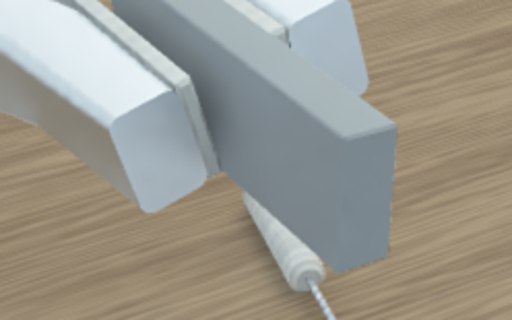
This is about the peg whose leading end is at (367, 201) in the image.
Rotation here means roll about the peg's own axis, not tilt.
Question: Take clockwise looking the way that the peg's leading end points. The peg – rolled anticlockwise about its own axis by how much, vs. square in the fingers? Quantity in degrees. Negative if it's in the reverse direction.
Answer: 17
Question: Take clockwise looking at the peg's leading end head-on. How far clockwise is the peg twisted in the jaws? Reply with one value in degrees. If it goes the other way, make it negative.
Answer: 17
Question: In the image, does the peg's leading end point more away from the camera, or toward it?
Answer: Toward
